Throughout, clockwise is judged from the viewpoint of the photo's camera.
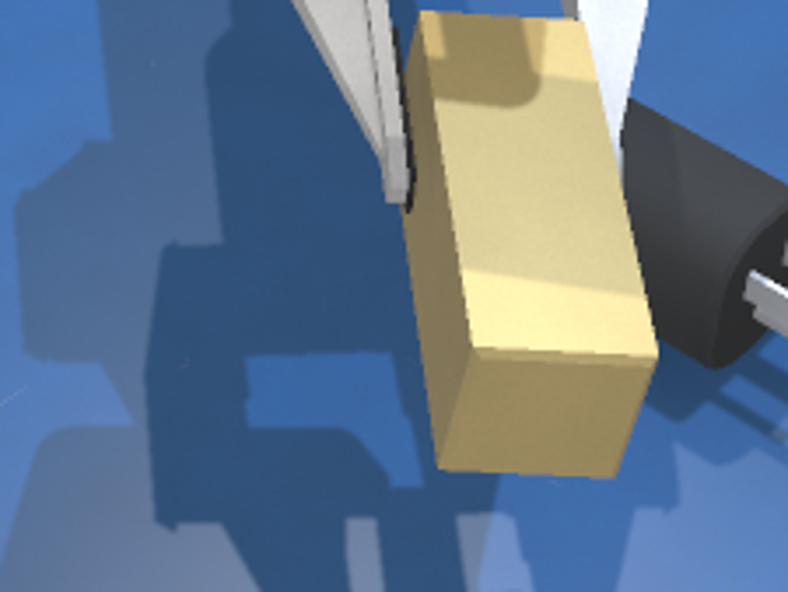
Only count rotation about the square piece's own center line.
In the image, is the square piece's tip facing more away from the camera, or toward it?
Toward

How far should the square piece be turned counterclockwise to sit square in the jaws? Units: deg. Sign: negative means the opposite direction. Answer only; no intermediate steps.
+7

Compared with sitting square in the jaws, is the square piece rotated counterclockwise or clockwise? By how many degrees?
Clockwise, 7°
